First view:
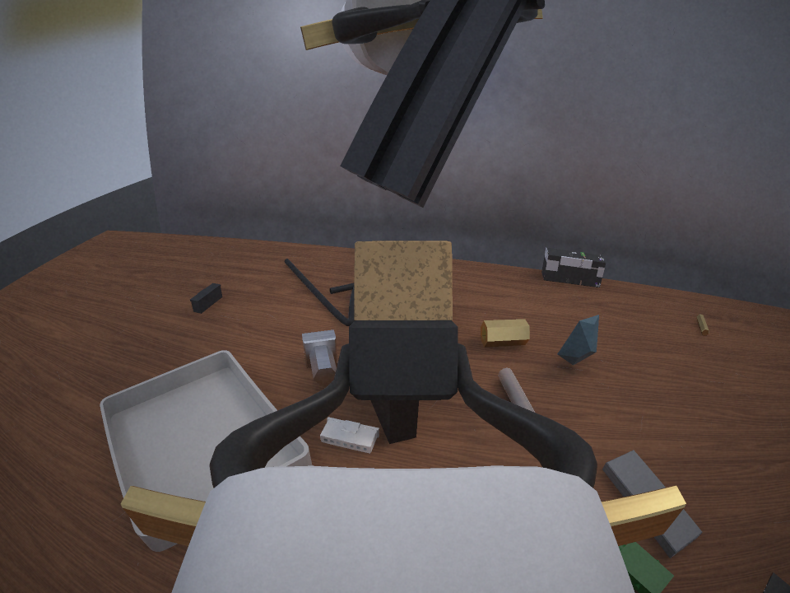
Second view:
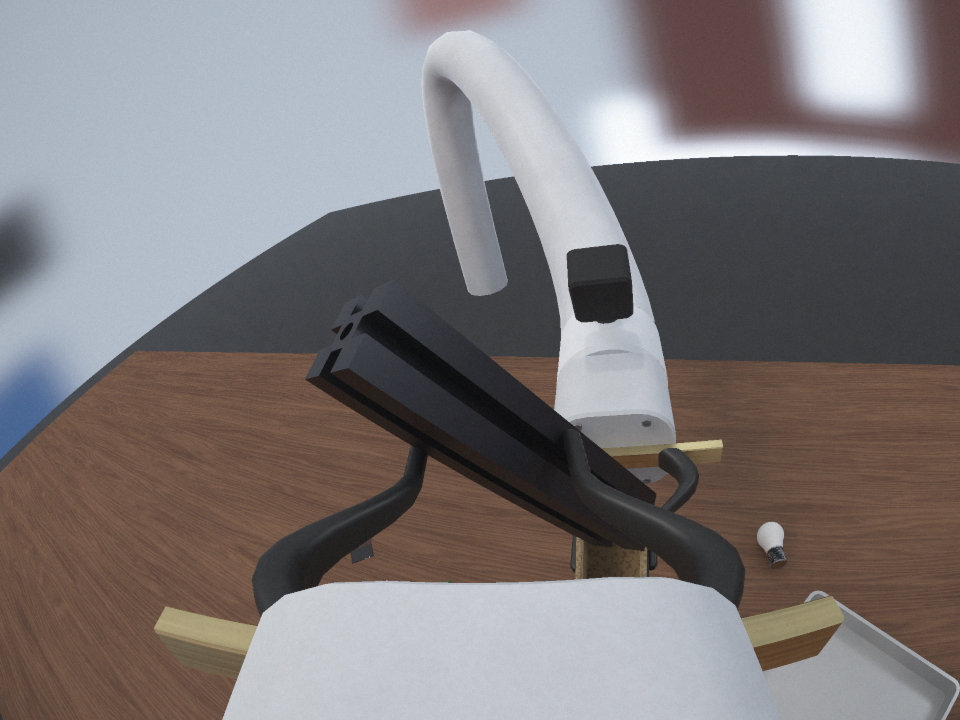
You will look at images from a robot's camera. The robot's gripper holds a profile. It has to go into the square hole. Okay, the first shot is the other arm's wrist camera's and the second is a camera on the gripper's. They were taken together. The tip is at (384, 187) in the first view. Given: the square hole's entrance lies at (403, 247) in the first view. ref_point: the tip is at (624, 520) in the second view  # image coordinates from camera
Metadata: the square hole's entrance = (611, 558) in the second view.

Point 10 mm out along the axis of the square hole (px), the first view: (403, 215)
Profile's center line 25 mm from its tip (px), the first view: (423, 109)
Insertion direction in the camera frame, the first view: [0.00, 1.00, -0.02]
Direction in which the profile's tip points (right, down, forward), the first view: [-0.44, 0.88, 0.18]
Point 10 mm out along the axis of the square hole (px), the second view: (610, 556)
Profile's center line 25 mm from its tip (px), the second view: (587, 496)
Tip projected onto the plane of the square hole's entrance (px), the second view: (625, 525)
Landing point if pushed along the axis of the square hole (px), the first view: (383, 241)
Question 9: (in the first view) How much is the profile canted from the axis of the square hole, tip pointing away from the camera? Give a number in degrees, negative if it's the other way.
13
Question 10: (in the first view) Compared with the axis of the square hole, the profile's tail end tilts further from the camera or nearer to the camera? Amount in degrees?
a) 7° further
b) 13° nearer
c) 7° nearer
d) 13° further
b
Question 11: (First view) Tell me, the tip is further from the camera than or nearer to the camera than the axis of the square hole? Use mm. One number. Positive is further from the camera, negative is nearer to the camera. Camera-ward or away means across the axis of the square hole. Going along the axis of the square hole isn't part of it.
-12.1
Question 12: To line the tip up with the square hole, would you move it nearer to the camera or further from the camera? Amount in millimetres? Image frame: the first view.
12.1 mm further
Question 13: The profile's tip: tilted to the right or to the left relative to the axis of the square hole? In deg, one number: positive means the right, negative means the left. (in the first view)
-26
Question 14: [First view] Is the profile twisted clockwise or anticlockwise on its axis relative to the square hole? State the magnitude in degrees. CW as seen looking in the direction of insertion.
12° clockwise
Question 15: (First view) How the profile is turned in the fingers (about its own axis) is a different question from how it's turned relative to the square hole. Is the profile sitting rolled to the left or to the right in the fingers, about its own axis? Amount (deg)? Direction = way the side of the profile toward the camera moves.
24° left
